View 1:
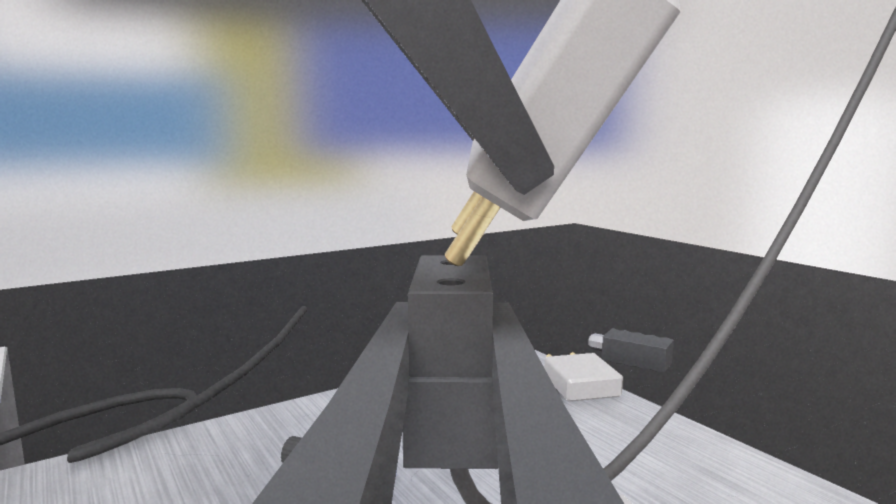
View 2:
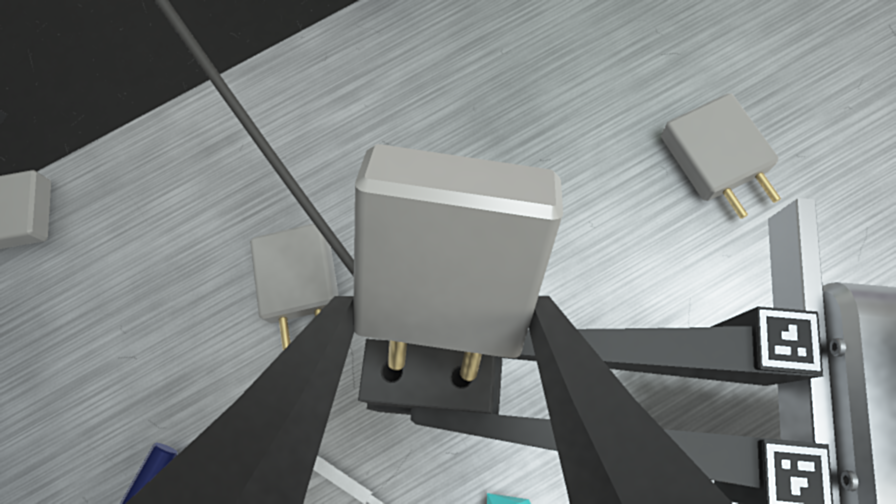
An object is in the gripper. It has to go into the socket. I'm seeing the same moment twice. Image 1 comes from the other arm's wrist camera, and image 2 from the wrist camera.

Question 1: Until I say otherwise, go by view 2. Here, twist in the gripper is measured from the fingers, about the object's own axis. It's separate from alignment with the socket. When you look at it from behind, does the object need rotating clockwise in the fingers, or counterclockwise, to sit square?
counterclockwise
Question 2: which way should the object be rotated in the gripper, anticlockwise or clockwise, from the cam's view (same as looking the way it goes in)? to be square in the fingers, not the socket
anticlockwise
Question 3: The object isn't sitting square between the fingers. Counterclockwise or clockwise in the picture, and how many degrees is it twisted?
Clockwise, 5.2°
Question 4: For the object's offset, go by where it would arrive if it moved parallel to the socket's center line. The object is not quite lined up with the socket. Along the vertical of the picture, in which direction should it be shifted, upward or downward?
Downward
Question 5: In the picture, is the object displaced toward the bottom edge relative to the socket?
No
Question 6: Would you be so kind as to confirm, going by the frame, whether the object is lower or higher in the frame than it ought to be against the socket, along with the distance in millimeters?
Higher, 1 mm
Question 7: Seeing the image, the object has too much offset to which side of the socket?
The right
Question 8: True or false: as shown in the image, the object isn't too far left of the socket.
True
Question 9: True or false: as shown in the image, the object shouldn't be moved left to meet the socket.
False
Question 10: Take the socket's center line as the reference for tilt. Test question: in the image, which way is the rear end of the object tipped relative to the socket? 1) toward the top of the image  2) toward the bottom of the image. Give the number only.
1
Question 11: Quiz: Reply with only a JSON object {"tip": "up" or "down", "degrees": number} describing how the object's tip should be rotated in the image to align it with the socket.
{"tip": "up", "degrees": 30.5}
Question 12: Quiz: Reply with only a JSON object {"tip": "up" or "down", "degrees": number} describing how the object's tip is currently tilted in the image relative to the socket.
{"tip": "down", "degrees": 30.5}
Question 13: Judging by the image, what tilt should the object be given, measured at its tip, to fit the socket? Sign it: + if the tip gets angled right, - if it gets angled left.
11.2°
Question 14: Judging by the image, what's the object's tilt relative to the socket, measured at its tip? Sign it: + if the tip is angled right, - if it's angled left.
-11.2°
